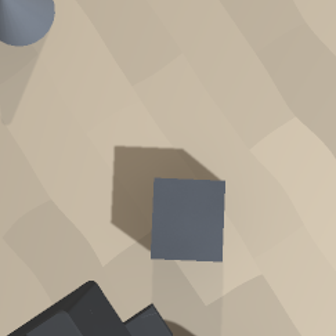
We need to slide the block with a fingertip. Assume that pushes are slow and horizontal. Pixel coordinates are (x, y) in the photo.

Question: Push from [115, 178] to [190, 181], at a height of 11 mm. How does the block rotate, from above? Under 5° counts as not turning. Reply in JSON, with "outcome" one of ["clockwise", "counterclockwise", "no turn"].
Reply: {"outcome": "clockwise"}
